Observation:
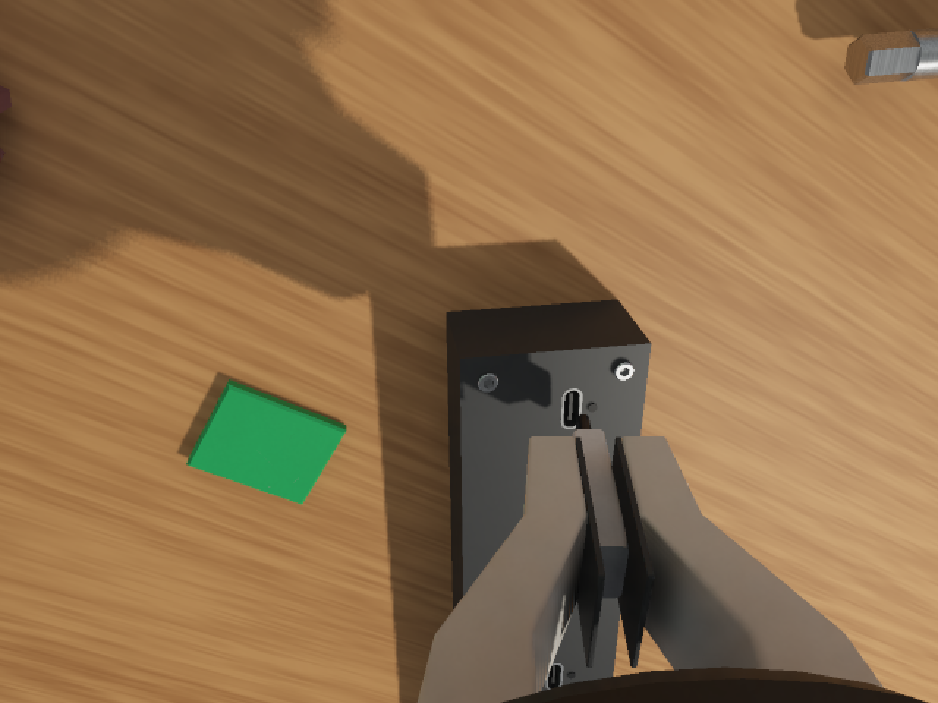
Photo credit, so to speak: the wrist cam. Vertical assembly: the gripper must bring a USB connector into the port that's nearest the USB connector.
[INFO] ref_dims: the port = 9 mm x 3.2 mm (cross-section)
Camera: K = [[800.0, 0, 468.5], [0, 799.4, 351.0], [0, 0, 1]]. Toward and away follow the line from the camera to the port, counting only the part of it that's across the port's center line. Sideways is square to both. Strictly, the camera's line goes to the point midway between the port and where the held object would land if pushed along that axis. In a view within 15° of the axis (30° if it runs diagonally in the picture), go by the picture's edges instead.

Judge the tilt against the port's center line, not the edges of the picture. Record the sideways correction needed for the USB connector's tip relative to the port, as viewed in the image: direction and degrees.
Left, 10°
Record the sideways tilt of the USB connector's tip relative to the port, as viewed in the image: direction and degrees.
Right, 10°
